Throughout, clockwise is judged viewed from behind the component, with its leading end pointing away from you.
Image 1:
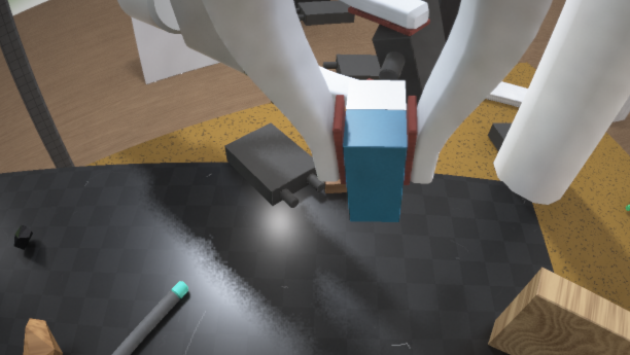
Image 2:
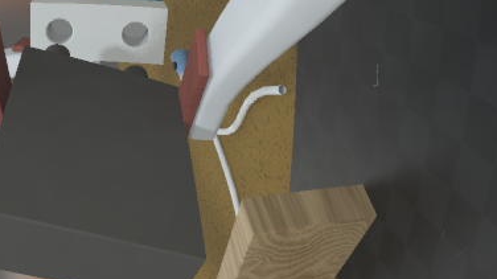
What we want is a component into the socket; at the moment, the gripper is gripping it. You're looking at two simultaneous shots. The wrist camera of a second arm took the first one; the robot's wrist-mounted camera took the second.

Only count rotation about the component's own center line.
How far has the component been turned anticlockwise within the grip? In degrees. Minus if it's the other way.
-15

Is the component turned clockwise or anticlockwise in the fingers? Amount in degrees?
Clockwise, 15°
